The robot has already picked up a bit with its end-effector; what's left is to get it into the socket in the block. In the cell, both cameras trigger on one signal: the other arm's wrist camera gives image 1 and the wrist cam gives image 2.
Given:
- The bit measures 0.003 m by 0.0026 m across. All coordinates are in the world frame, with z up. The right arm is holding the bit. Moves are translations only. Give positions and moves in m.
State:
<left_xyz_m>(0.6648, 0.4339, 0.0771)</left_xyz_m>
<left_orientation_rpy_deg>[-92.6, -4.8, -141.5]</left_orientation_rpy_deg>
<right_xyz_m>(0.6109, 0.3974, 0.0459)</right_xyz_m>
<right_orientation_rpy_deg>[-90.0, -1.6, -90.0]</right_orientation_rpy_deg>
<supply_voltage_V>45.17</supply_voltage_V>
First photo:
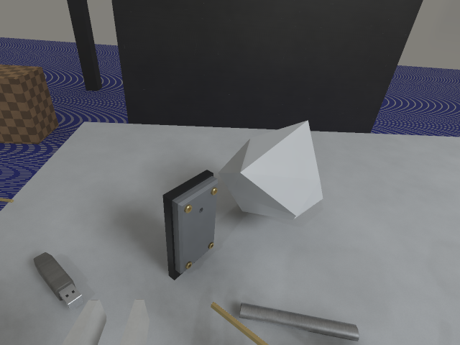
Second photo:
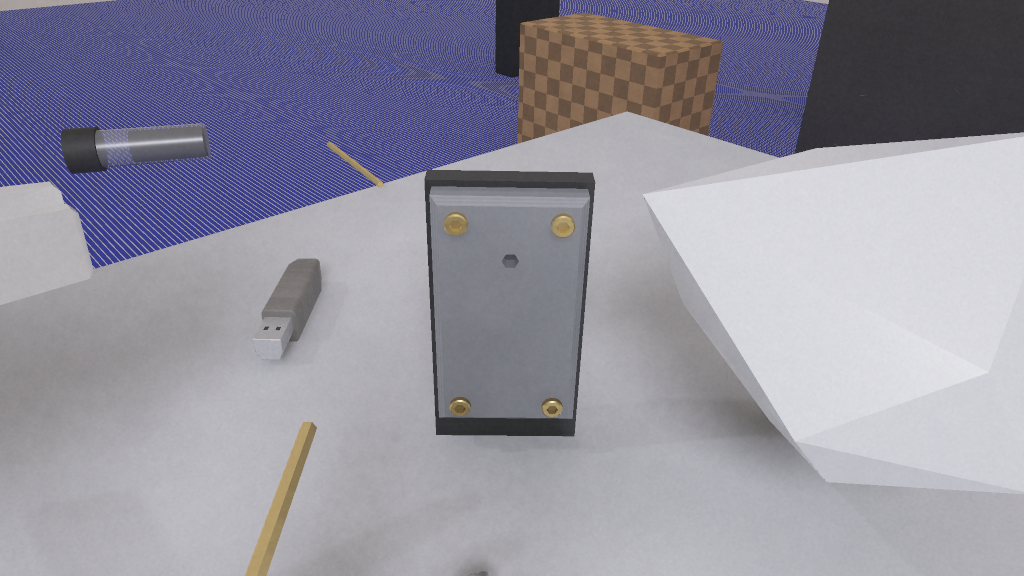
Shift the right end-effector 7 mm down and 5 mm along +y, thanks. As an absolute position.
(0.6109, 0.4024, 0.0389)
